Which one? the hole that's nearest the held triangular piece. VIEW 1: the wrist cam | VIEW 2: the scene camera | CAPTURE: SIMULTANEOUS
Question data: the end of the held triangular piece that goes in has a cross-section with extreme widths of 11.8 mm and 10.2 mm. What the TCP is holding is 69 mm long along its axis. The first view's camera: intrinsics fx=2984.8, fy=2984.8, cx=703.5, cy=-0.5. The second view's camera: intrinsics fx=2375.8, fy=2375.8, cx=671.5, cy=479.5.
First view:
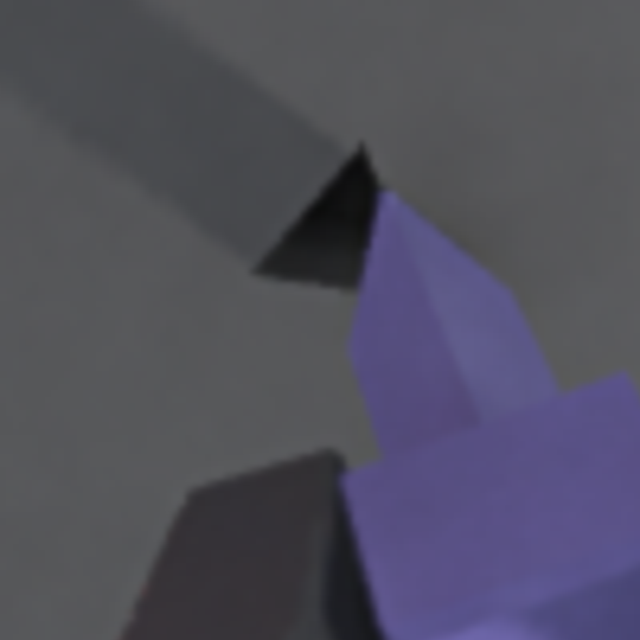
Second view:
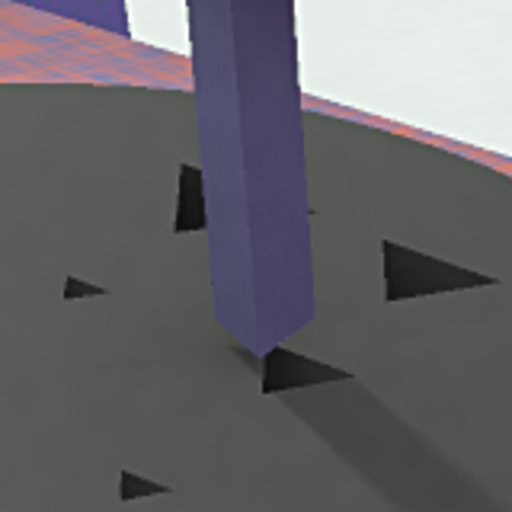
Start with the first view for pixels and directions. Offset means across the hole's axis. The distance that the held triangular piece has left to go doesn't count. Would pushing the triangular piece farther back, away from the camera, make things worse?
Yes

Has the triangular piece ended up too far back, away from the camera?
Yes

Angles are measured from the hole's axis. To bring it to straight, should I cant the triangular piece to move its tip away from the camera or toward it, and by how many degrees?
Tip toward the camera, 3°

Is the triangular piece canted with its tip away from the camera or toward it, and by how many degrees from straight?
Tip away from the camera, 3°

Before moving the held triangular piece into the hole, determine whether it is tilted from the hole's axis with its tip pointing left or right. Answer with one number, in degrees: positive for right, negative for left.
-9

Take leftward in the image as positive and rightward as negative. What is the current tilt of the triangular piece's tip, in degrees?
9°

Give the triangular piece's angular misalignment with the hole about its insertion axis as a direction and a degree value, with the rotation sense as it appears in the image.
anticlockwise 27 deg

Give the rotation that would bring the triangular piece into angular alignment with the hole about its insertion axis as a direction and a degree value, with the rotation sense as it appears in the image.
clockwise 27 deg
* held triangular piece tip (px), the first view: (413,274)
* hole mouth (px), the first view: (346,240)
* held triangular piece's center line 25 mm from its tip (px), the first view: (465,401)
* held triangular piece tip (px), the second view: (263,333)
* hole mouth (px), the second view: (294,370)
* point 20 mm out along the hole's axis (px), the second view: (313,217)
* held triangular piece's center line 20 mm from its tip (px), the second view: (251,176)
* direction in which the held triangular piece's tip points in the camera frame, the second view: [-0.02, 0.86, 0.51]
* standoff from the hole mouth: 2.9 mm
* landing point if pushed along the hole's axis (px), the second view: (261,354)
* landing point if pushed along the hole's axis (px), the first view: (415,260)
